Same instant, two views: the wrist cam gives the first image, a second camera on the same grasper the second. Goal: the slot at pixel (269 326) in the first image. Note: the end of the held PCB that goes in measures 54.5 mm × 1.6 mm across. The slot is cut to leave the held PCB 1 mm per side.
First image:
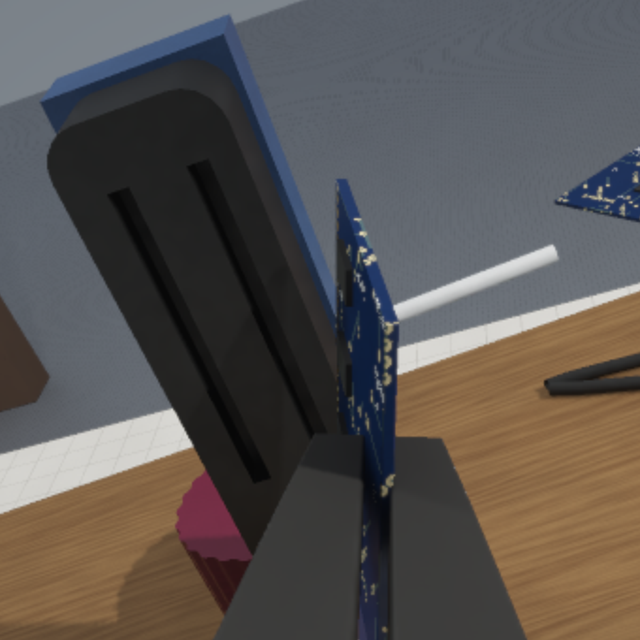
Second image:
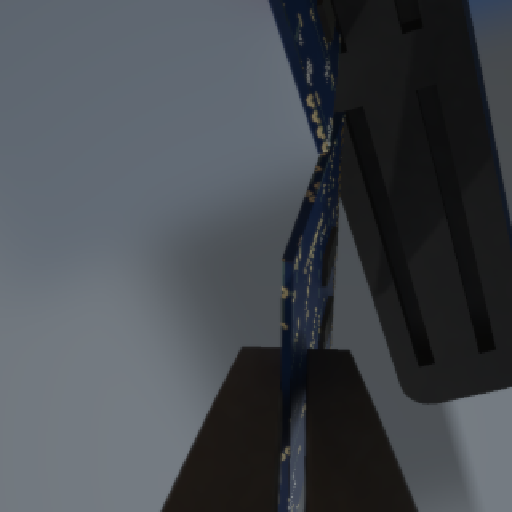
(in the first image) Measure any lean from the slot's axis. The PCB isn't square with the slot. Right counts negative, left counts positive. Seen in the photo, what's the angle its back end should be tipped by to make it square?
6°
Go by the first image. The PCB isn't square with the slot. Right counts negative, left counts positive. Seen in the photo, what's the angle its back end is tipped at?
-6°
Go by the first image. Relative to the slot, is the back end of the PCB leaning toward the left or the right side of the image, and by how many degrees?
Toward the right side, 6 degrees
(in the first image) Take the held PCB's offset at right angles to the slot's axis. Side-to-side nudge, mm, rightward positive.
-11.7 mm
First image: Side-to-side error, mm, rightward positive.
11.7 mm
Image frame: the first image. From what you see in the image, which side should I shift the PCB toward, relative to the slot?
The left
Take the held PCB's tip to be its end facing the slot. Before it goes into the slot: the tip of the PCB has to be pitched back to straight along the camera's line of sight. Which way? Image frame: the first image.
Toward the lens
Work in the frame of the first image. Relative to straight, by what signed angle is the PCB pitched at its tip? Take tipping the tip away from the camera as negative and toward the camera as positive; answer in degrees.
-2°
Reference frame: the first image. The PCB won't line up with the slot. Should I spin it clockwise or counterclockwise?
Spin it 20° counterclockwise.
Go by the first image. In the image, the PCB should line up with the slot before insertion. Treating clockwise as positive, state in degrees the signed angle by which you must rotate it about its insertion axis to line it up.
-20°
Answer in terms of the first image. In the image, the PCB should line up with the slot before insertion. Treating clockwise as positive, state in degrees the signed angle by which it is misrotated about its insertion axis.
+20°
